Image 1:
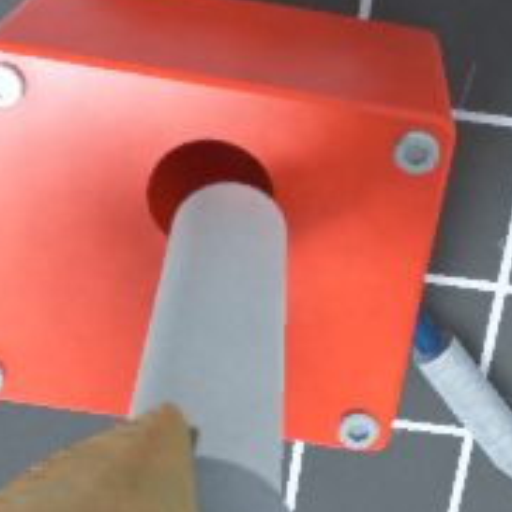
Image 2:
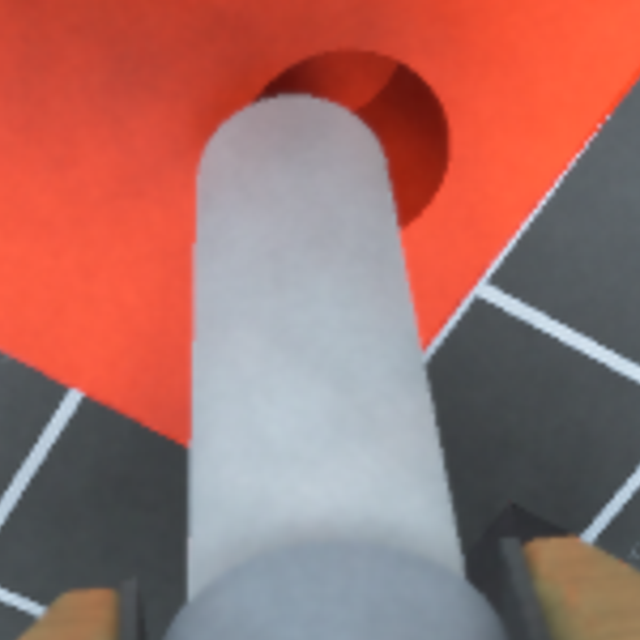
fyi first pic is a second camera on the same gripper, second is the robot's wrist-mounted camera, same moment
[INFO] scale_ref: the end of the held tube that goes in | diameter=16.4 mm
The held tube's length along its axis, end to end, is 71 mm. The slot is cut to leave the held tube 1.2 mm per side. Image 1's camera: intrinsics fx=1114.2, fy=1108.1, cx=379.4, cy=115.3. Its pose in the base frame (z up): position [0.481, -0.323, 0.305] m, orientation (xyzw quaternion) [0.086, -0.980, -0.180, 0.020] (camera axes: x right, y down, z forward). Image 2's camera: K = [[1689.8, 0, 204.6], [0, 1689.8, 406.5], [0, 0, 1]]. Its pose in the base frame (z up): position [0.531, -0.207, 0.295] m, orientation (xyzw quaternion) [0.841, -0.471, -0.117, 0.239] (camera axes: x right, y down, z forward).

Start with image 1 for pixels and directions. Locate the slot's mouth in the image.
x=210, y=197
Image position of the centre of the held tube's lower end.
x=229, y=231
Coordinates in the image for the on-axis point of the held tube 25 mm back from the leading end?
x=218, y=324
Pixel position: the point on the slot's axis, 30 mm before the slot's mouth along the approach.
x=177, y=302
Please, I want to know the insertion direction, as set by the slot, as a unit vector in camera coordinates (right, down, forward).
[-0.01, -0.36, 0.93]
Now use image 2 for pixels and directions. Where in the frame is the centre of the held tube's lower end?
x=291, y=179
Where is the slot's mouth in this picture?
x=344, y=152
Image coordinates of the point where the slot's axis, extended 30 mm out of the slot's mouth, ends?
x=385, y=311
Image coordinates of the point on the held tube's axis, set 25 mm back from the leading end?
x=304, y=329
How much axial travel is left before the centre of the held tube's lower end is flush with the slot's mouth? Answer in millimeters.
3.0 mm
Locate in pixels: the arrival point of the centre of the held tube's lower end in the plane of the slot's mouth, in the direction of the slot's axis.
x=289, y=166
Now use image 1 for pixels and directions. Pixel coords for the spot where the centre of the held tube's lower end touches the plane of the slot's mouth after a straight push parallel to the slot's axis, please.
x=232, y=222
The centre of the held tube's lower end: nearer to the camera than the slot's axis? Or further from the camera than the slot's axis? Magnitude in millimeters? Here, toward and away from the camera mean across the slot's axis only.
2.9 mm further
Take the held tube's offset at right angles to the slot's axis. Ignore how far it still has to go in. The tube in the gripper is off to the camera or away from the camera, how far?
Away from the camera, 2.9 mm.
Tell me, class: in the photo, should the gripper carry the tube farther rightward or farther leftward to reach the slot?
It should carry it farther leftward.
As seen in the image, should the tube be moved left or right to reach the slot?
Left
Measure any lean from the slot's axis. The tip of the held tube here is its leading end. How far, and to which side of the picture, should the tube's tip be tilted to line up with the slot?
3° to the right
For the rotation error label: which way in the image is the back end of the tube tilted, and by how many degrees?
Right, 3°
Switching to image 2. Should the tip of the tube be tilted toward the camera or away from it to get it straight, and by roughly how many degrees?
Away from the camera, 2°
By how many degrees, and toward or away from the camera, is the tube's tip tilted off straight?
2 degrees, toward the camera.
